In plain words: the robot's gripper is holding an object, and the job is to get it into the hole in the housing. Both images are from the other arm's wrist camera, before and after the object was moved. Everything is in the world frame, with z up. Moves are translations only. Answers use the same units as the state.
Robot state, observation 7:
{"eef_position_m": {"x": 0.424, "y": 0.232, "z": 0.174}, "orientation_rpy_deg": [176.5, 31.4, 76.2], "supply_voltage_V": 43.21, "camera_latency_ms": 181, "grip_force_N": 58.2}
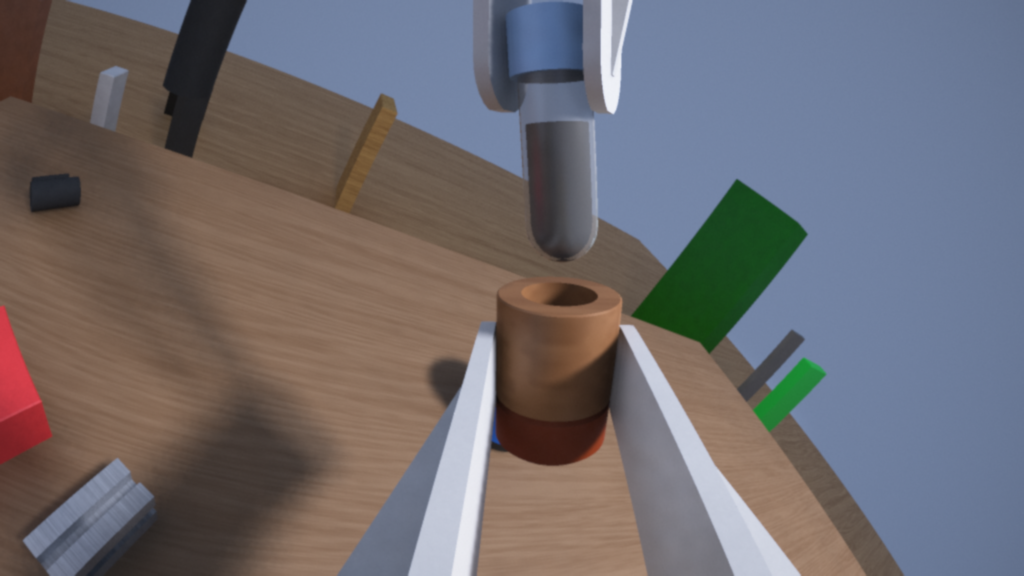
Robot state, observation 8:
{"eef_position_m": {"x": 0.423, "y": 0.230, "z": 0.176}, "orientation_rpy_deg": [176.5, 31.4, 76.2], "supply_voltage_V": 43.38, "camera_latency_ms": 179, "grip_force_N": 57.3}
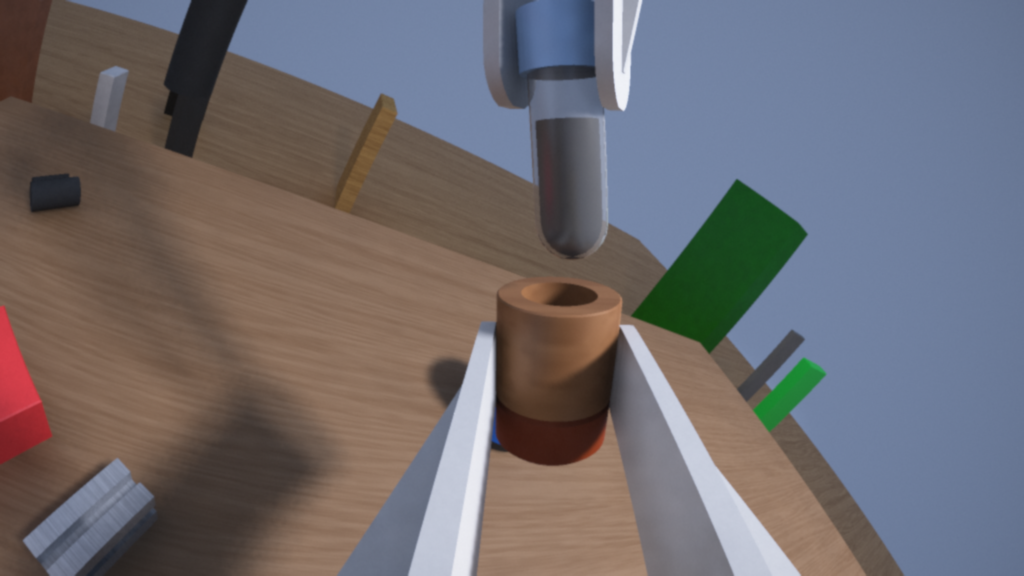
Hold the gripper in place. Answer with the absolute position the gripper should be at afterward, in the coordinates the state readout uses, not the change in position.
{"x": 0.423, "y": 0.230, "z": 0.176}
